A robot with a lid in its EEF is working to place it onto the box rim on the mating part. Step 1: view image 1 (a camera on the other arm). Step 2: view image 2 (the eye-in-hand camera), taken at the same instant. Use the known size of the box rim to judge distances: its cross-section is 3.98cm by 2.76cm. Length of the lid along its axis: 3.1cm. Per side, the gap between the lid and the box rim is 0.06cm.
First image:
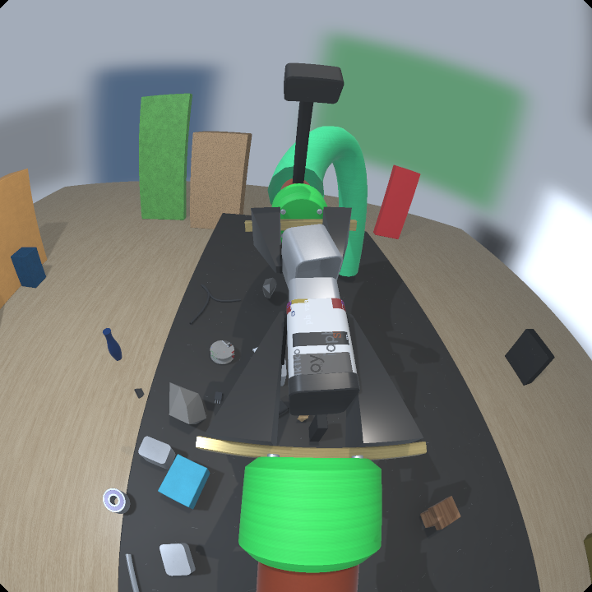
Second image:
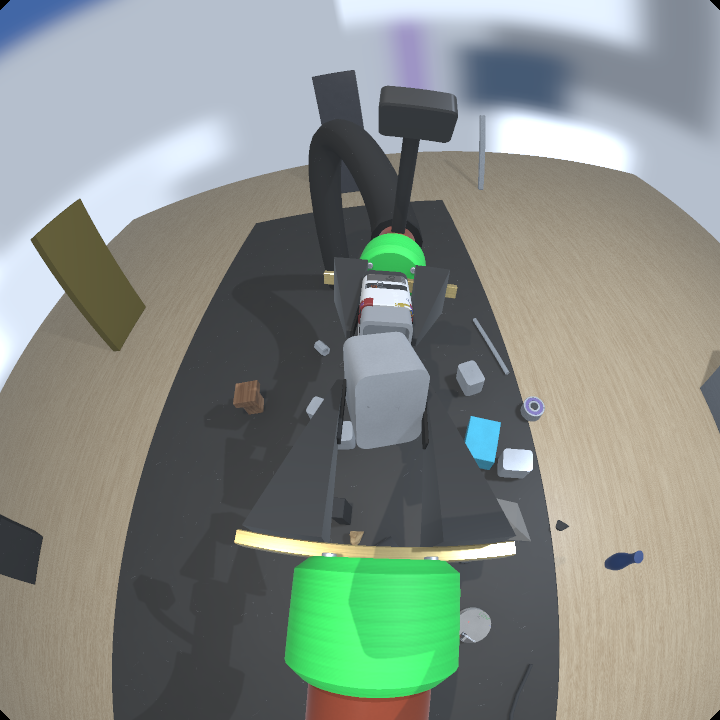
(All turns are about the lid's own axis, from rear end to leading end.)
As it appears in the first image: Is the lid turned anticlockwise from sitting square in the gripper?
no
